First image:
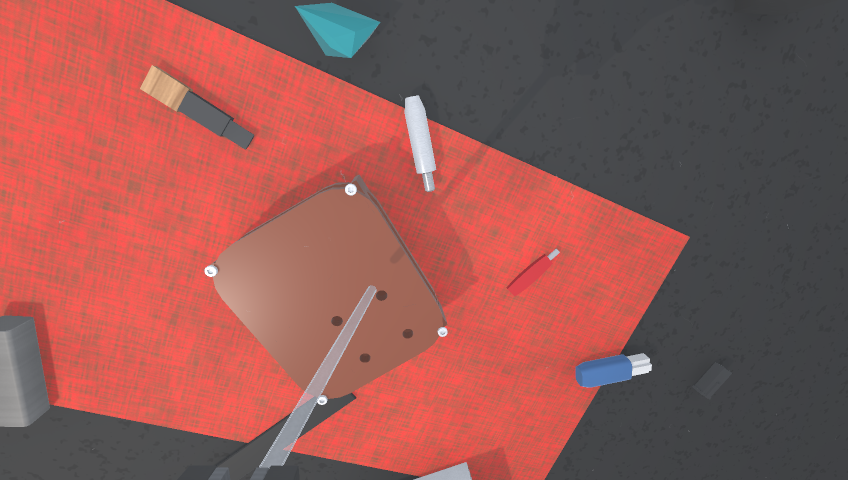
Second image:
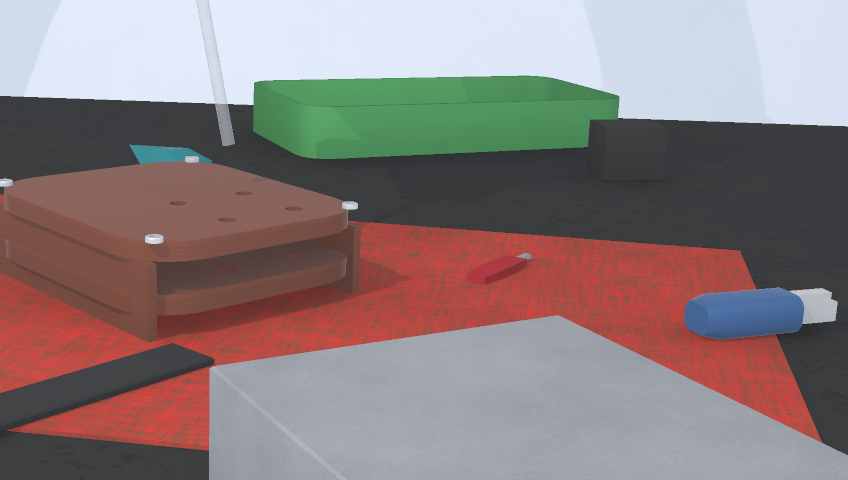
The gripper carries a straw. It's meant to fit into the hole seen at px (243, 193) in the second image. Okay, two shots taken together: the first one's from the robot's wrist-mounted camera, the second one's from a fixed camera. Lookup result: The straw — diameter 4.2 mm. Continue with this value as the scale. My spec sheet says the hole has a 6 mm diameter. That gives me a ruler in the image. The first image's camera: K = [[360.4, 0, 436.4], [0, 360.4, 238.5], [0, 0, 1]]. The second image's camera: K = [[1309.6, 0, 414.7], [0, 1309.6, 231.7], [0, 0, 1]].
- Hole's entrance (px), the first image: (381, 295)
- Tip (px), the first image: (371, 289)
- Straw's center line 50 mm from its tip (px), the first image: (339, 347)
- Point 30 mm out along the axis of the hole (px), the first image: (381, 325)
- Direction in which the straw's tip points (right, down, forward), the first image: [0.05, -0.25, 0.97]
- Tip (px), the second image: (228, 144)
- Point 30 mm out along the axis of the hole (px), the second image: (245, 106)
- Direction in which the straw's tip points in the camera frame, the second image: [0.14, 0.96, 0.25]
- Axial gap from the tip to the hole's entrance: 15.1 mm
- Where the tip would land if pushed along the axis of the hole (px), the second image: (228, 186)
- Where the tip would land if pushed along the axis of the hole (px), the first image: (372, 277)

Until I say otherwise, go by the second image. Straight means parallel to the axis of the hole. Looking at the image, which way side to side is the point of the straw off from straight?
Right

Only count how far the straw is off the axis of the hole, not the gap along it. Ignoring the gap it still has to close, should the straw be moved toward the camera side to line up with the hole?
Yes

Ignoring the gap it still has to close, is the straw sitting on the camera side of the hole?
No
